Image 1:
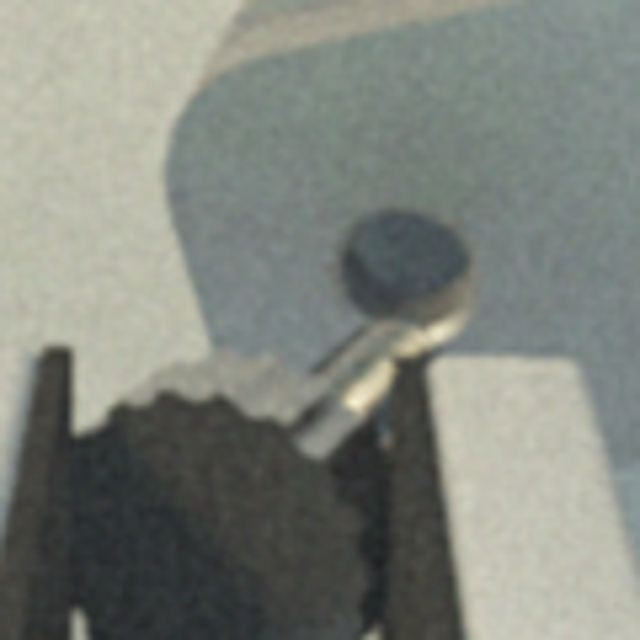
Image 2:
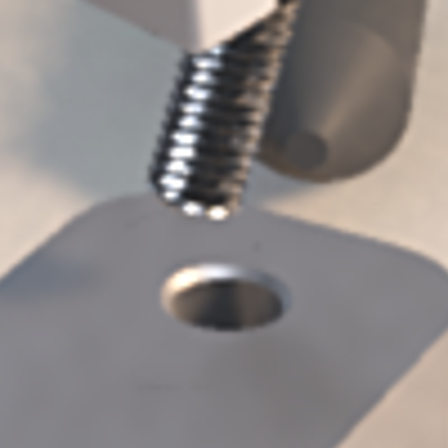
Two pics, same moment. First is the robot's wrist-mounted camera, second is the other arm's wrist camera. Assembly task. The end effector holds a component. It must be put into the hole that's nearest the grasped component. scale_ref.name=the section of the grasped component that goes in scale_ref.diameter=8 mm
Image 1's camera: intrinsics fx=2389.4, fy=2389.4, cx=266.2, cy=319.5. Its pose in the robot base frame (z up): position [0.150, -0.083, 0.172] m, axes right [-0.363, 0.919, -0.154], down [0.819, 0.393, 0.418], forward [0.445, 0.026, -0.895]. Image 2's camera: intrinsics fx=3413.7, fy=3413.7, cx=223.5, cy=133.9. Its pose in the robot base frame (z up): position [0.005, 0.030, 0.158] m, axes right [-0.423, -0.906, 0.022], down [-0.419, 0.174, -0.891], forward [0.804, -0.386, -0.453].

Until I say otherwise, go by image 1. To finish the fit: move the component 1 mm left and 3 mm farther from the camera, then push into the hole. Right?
Not yet. That move goes the wrong way. Tilt the component's back end 15° right and 4° farther from the camera, pivoting on its tip. Shift the component 1 mm left and 3 mm closer to the camera. Then guide it straight in.
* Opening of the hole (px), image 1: (405, 276)
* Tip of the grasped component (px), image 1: (397, 375)
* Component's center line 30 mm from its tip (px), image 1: (214, 546)
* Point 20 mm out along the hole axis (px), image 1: (371, 410)
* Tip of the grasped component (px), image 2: (192, 196)
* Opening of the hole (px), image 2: (226, 297)
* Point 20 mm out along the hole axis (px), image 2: (232, 70)
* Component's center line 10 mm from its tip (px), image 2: (225, 81)
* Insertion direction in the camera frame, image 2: [-0.02, 0.89, 0.45]
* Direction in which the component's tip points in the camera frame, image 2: [-0.26, 0.90, 0.35]
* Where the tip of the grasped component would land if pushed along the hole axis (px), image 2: (190, 283)
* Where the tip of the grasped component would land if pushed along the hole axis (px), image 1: (409, 325)
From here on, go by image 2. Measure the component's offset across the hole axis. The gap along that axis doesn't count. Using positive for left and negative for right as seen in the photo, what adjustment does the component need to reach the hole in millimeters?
-3 mm
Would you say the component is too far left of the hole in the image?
Yes
